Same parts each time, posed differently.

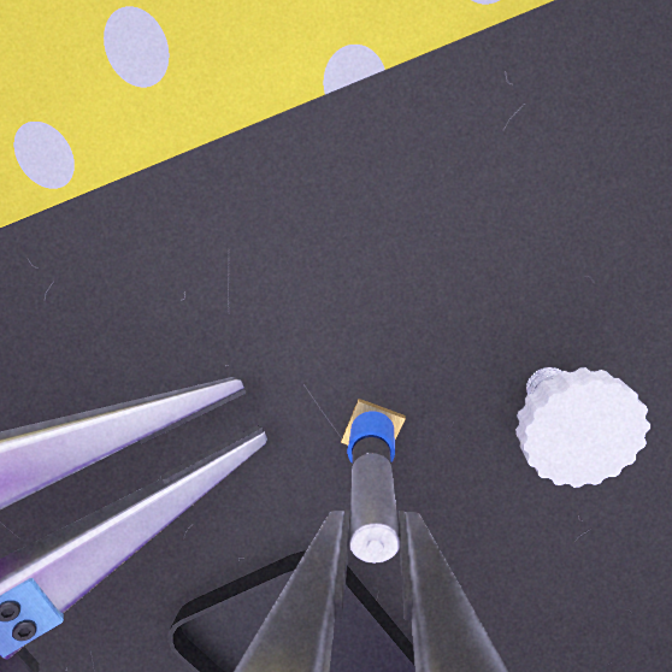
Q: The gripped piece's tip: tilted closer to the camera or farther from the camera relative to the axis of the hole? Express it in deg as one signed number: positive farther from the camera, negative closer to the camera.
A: 0.0

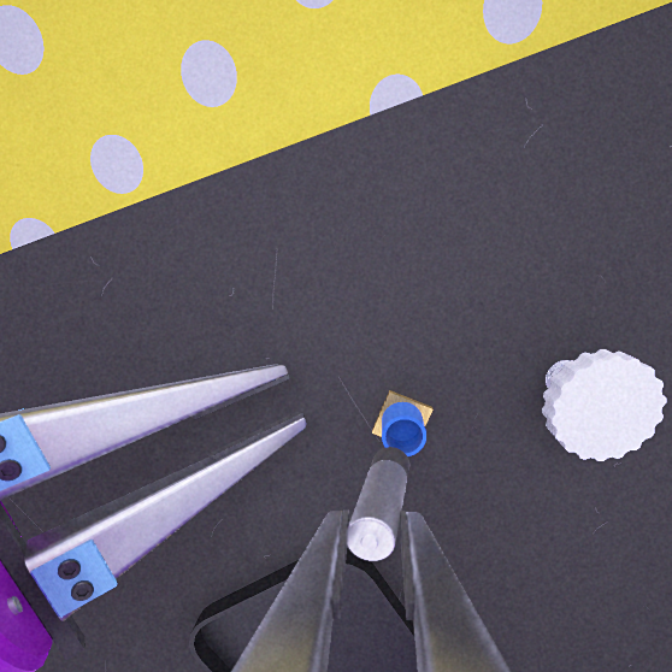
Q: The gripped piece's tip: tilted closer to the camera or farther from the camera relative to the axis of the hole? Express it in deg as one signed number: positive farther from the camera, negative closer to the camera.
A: 1.4
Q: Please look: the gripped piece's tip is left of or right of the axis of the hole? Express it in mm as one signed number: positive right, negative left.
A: -6

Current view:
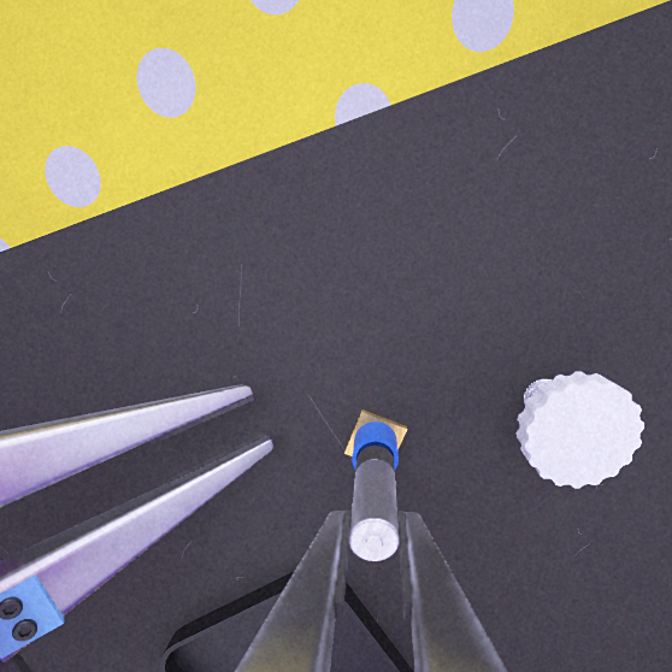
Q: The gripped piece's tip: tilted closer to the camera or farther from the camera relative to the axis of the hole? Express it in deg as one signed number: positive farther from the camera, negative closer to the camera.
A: 0.0
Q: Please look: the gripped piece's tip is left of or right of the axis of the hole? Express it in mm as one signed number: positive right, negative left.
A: 0

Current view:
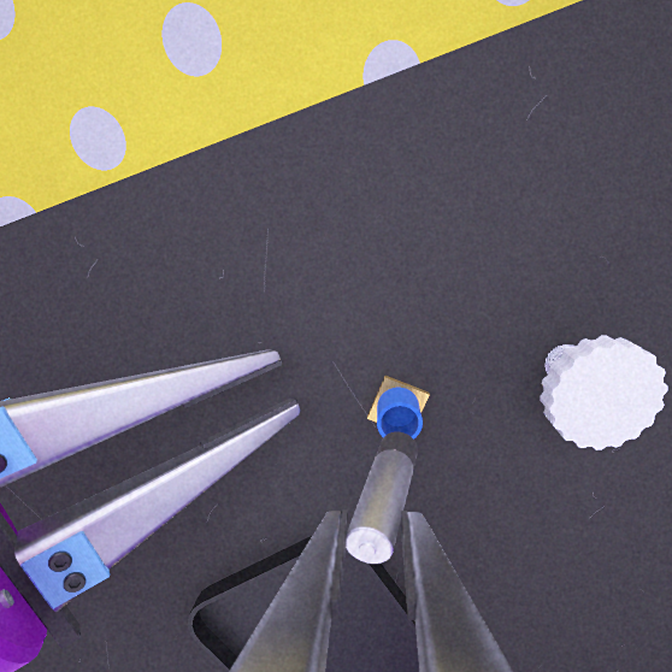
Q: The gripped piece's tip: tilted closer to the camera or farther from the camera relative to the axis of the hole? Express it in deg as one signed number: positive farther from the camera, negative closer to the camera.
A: -6.6
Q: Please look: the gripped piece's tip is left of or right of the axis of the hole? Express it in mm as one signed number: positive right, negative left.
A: -1

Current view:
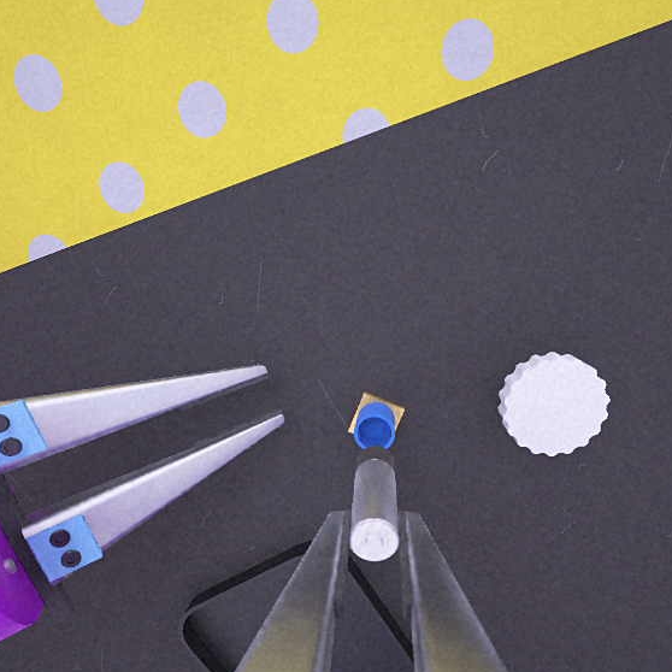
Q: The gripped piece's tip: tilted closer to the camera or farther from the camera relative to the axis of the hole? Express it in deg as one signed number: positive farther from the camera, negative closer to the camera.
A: -2.2
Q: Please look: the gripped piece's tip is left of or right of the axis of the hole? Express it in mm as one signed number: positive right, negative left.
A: 2

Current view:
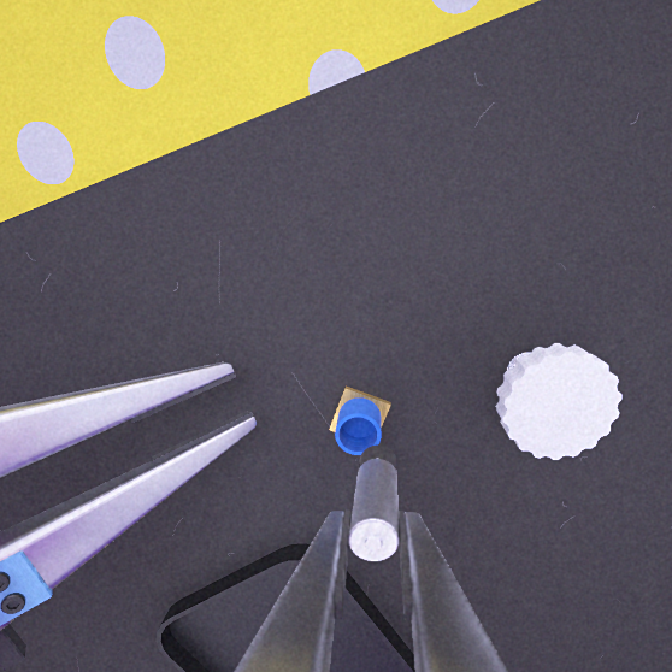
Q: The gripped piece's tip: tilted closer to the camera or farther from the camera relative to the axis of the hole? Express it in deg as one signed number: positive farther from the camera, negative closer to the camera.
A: 1.9
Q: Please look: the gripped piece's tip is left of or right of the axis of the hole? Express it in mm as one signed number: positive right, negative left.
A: 8

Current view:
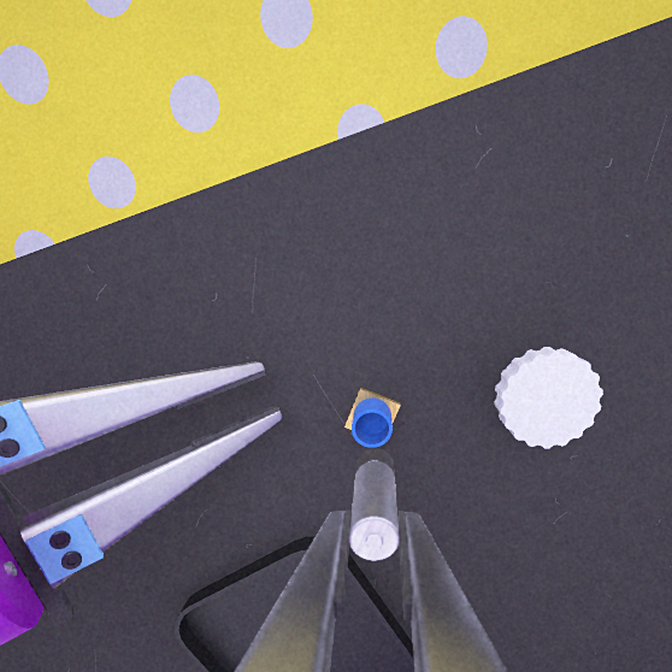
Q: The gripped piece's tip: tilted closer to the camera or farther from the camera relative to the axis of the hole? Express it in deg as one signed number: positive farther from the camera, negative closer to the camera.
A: -0.1
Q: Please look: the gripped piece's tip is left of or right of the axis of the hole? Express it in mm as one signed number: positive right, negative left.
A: 2

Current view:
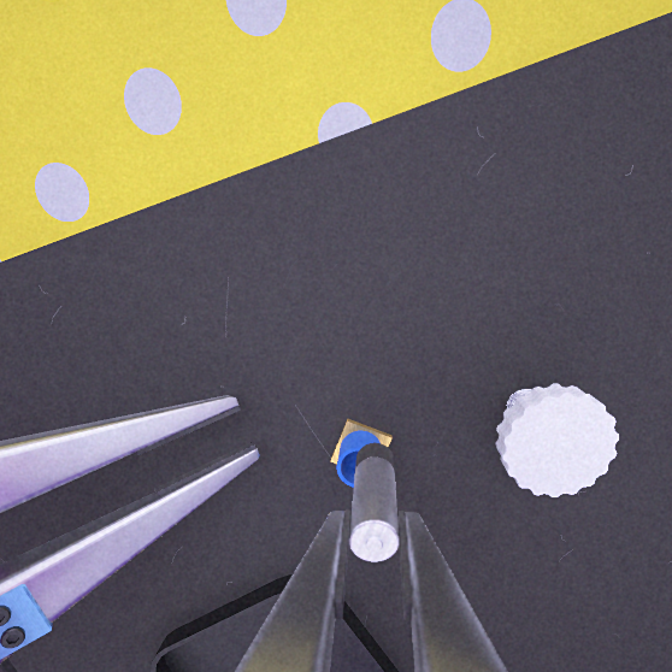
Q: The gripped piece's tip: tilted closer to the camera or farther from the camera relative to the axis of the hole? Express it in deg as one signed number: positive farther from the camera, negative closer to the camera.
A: -2.0
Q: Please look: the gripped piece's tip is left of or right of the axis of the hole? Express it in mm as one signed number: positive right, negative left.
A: 6
